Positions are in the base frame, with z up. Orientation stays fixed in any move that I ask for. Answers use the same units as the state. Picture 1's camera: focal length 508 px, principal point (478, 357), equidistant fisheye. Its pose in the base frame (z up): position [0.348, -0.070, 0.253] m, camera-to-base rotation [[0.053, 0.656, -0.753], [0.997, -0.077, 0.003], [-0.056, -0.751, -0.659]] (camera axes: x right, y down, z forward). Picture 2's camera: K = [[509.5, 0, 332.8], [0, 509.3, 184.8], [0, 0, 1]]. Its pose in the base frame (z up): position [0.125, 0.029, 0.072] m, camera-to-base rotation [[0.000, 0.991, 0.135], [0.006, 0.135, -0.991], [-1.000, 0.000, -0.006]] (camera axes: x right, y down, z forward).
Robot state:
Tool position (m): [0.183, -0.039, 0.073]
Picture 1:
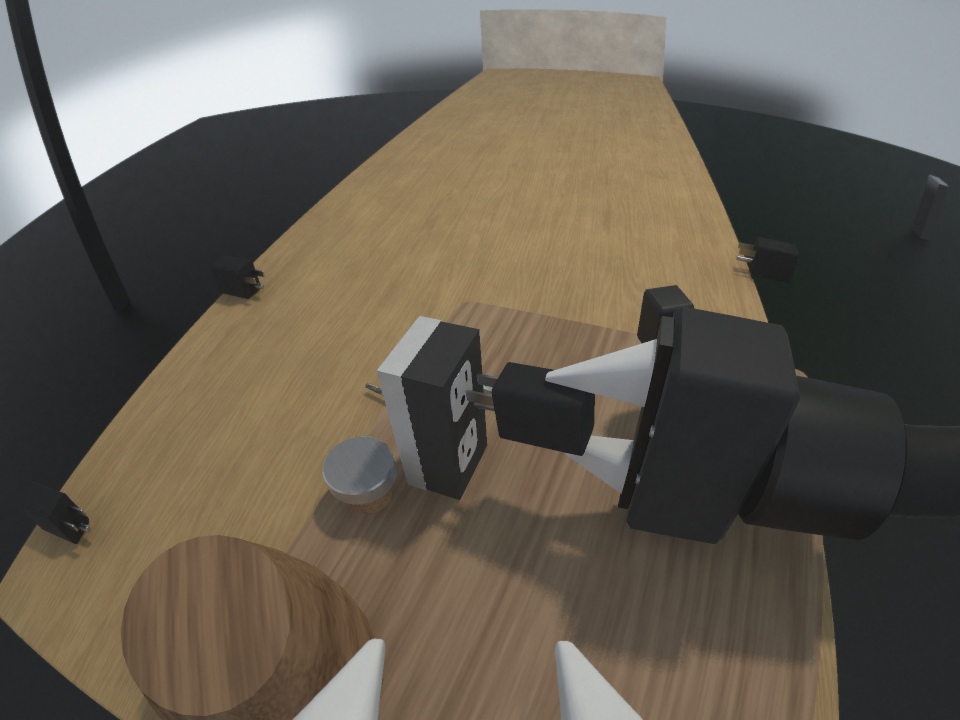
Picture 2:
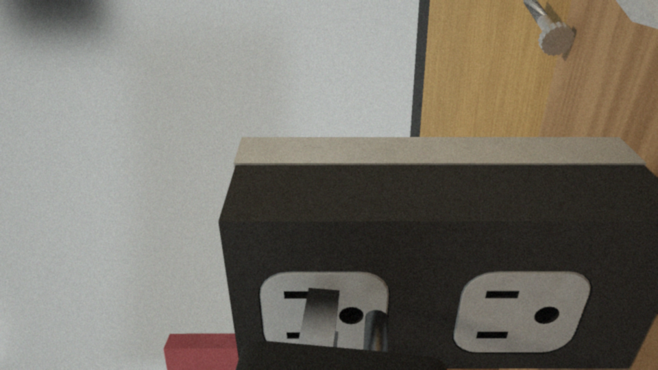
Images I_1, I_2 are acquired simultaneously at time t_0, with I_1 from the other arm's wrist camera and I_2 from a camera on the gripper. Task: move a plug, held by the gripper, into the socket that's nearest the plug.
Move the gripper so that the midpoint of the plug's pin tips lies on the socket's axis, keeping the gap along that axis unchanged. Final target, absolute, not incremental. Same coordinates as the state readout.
[0.187, -0.041, 0.078]
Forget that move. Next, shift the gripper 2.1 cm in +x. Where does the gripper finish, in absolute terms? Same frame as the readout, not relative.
[0.204, -0.039, 0.073]
